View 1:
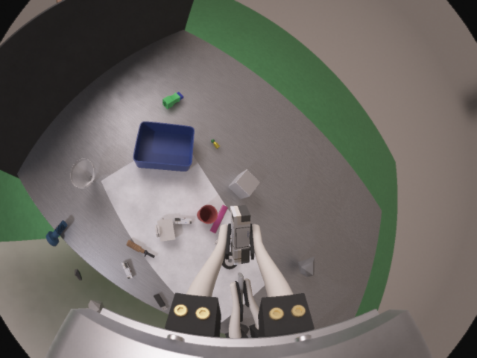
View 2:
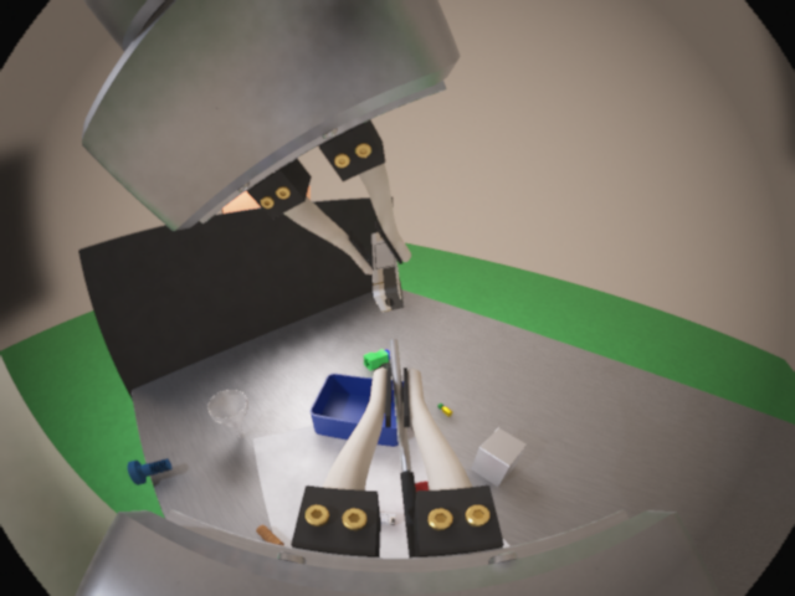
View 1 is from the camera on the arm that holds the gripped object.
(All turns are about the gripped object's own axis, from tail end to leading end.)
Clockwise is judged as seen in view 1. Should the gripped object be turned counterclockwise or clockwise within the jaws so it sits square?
clockwise

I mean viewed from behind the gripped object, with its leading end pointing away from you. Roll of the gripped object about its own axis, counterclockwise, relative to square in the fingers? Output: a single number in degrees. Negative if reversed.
11
